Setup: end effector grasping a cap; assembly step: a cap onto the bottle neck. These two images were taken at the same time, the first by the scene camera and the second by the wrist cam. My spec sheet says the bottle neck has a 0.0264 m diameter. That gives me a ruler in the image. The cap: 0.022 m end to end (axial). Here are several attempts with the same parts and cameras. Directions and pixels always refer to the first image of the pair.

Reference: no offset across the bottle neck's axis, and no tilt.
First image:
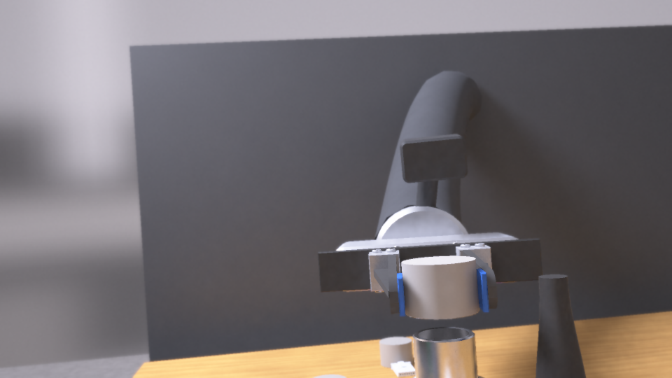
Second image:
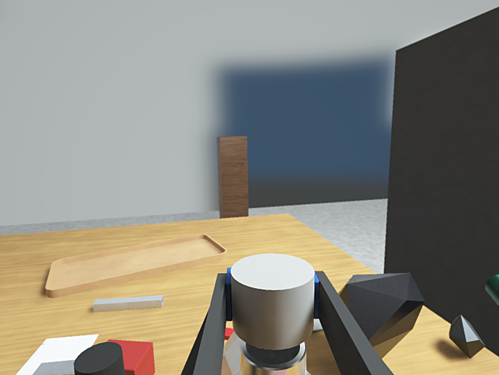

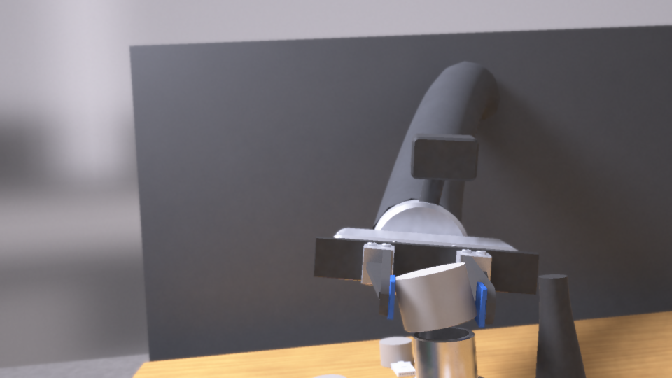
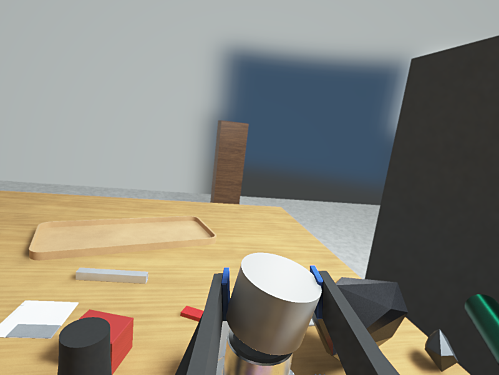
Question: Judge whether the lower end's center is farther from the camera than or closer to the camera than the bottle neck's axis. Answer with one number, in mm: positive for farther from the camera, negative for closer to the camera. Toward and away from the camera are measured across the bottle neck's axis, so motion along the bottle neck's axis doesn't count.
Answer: -2.1

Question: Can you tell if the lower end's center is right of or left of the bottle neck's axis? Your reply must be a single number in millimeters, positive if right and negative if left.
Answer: -0.7
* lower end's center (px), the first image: [441, 322]
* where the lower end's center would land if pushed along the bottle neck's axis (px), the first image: [441, 334]
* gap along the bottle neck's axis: 5.5 mm
